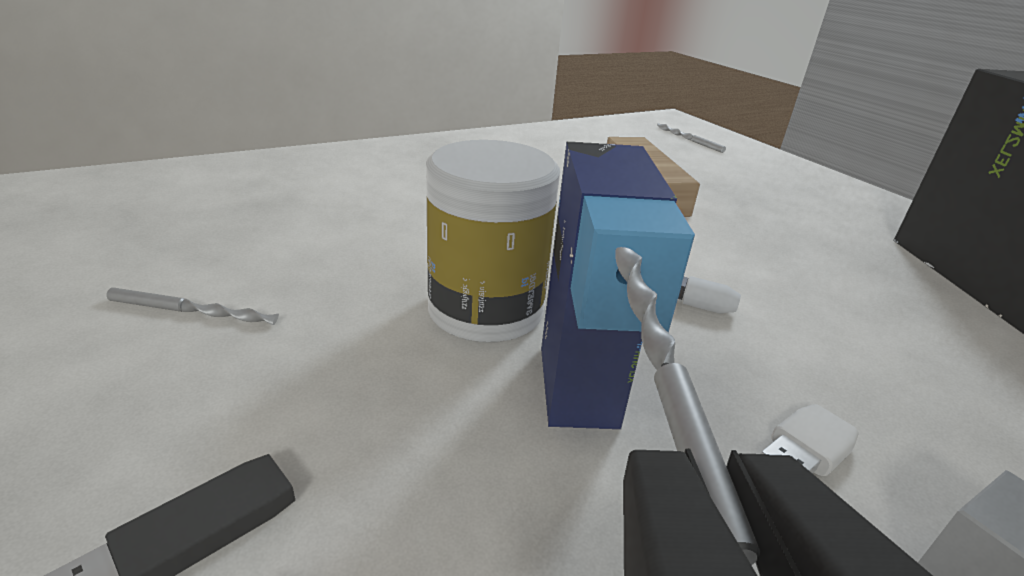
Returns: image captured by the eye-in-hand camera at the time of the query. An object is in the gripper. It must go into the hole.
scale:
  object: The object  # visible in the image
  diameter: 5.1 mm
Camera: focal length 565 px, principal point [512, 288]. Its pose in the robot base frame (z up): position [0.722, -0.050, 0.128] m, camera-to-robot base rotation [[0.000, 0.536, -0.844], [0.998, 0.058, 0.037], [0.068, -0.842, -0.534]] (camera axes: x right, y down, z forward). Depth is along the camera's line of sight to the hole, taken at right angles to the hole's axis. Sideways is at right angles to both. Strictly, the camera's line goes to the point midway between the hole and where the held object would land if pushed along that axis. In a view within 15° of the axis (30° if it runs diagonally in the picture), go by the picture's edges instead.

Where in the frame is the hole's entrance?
[628, 273]
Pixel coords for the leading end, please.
[626, 253]
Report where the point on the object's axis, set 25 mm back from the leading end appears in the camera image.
[654, 329]
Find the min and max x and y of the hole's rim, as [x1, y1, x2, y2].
[615, 263, 640, 284]
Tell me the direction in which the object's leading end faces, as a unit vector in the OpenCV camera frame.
[-0.01, -0.56, 0.83]
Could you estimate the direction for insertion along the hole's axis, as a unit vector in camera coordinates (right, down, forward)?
[-0.01, -0.54, 0.84]
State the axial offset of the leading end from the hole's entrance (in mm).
4.7
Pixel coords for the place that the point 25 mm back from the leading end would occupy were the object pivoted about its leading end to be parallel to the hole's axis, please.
[654, 326]
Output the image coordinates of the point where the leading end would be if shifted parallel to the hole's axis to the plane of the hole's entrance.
[622, 242]
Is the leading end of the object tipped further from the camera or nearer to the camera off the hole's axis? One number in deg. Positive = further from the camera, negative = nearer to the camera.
-1
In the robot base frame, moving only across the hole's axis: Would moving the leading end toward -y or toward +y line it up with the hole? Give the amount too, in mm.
2.6 mm +y
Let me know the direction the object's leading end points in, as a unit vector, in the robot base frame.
[-1.00, -0.02, 0.02]
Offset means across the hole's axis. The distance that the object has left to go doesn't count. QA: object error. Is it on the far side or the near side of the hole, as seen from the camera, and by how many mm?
Near side, 7.9 mm
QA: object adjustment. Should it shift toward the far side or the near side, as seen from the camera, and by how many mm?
Far side, 7.9 mm
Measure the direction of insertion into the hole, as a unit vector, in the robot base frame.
[-1.00, -0.01, 0.00]
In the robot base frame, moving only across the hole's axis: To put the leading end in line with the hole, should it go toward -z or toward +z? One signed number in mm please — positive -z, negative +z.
7.5
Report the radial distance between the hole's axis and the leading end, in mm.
7.9
